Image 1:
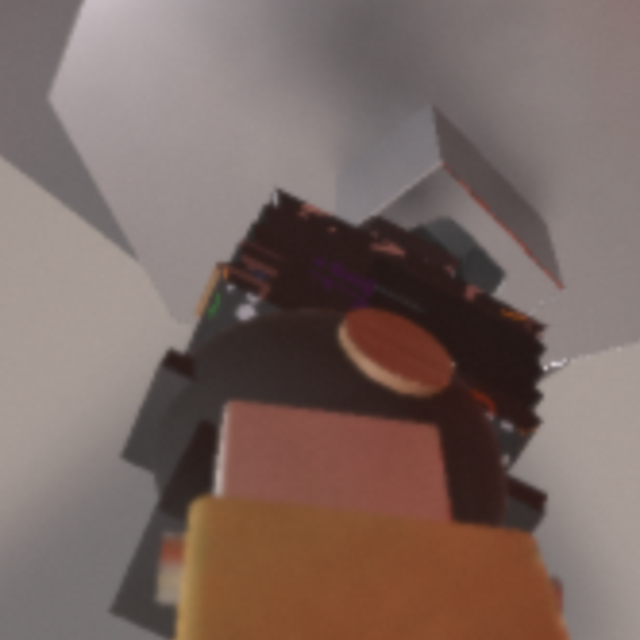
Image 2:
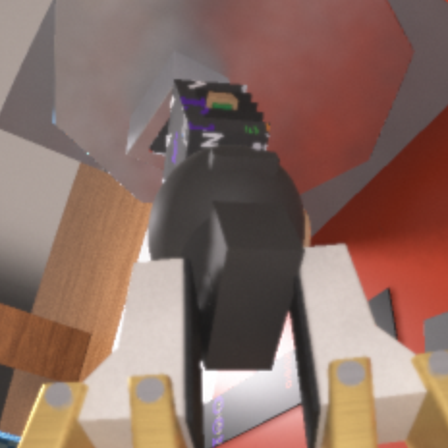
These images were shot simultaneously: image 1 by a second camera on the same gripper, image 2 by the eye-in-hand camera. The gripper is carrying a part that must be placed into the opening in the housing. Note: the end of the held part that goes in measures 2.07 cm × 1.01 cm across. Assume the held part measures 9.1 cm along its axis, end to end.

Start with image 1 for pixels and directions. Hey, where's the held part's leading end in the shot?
[401, 258]
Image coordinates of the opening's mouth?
[453, 265]
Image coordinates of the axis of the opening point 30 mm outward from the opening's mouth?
[469, 375]
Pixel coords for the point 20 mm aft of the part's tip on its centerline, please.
[383, 310]
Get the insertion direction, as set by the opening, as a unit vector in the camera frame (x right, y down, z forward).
[0.00, -0.77, 0.64]
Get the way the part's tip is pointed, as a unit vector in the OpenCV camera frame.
[0.18, -0.64, 0.75]
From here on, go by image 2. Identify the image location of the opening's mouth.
[177, 134]
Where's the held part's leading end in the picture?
[192, 124]
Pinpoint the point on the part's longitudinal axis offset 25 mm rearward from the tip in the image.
[203, 159]
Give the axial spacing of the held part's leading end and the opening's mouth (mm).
10
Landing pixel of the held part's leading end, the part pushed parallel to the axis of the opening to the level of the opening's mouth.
[191, 107]
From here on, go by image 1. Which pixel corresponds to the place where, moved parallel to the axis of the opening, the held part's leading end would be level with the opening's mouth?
[398, 226]
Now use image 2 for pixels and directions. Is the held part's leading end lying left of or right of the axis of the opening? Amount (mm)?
5 mm right
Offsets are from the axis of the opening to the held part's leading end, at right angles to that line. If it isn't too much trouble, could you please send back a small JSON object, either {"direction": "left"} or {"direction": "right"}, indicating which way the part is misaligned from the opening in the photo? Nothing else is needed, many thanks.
{"direction": "right"}
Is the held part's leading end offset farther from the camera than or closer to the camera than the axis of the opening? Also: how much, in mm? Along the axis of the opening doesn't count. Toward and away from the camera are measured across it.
11 mm closer
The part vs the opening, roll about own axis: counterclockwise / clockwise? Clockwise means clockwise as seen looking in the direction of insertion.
Counterclockwise
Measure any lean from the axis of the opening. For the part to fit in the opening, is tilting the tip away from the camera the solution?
No
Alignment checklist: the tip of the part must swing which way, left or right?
right
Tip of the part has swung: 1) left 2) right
1
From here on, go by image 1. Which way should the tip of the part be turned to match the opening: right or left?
Left
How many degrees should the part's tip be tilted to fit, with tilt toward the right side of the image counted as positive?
-8.8°
